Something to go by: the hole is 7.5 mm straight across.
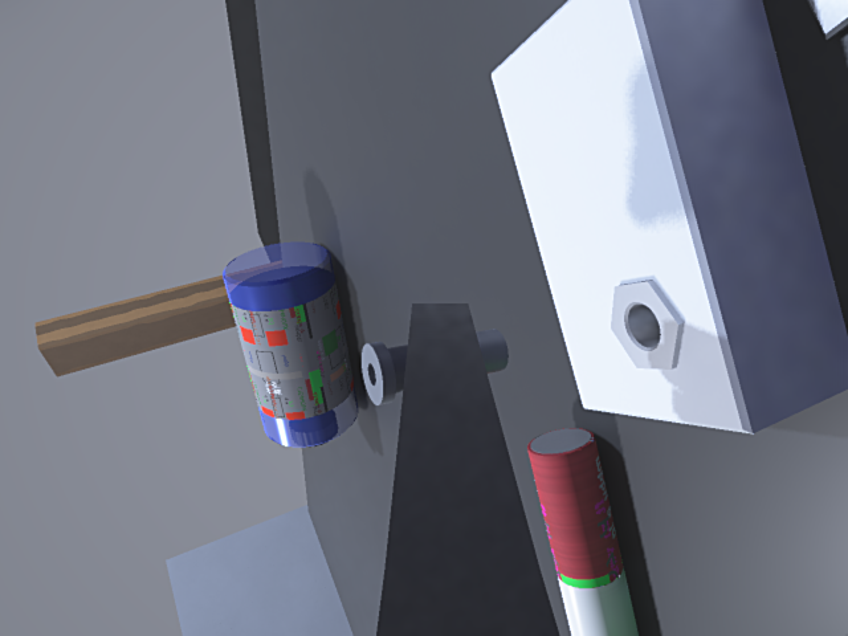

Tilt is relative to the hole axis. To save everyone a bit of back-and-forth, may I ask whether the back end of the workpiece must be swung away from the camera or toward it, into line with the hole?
Away
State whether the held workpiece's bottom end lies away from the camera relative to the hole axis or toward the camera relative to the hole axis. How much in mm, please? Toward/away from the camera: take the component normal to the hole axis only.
6.3 mm away
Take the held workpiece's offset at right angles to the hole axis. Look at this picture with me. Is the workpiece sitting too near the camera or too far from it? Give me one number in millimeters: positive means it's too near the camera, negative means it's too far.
-6.3 mm
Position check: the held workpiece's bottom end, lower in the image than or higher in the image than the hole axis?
higher
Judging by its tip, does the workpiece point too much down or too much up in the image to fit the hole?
down
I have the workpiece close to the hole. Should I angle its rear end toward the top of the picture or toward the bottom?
Bottom
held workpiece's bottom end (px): (497, 349)
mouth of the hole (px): (641, 326)
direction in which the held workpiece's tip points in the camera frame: [0.91, -0.15, 0.38]
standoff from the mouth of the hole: 22.8 mm
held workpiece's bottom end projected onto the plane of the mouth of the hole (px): (610, 310)
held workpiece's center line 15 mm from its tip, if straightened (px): (412, 378)
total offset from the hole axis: 7.6 mm
